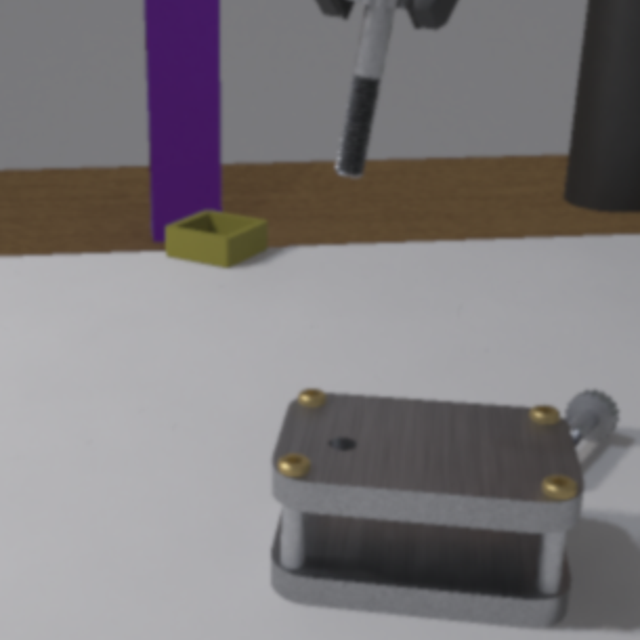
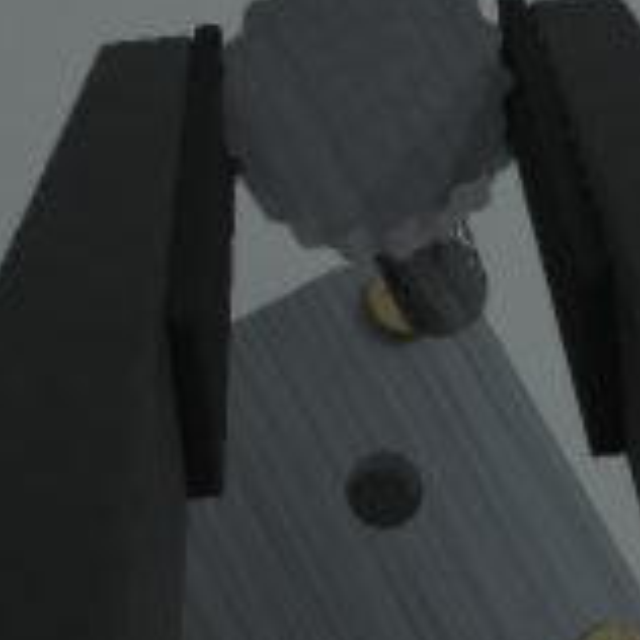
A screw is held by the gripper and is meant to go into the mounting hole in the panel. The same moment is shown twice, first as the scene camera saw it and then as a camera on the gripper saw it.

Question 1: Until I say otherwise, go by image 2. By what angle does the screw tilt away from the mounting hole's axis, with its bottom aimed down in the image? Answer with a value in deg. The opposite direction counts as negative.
-1.4
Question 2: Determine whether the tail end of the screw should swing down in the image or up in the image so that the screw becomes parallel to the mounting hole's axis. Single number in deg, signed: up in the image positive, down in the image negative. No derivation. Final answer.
+1.4
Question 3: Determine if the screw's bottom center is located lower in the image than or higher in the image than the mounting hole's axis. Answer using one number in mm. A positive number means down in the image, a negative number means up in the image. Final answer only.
+0.4
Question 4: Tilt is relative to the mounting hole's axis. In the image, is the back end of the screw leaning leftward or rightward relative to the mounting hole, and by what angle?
Leftward, 8.9°
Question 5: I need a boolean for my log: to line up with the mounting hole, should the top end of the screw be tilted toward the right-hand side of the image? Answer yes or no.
yes
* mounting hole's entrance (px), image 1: [343, 443]
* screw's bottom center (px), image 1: [349, 172]
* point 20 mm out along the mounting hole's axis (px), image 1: [346, 361]
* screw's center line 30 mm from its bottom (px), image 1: [377, 21]
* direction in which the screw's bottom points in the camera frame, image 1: [-0.13, 0.88, 0.45]
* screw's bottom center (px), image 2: [441, 291]
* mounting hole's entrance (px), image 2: [384, 489]
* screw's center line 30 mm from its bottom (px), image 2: [383, 143]
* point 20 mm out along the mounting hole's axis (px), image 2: [393, 436]
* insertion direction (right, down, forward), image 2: [-0.02, 0.42, 0.91]
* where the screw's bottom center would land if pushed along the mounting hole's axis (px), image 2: [400, 494]
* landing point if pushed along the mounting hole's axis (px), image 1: [338, 441]
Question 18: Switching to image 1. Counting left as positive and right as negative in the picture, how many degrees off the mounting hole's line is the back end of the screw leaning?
-8.2°
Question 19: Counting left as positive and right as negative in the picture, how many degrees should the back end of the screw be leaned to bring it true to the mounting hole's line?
8.2°
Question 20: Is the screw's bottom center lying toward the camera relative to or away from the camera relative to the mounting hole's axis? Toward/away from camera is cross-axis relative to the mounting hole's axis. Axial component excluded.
away
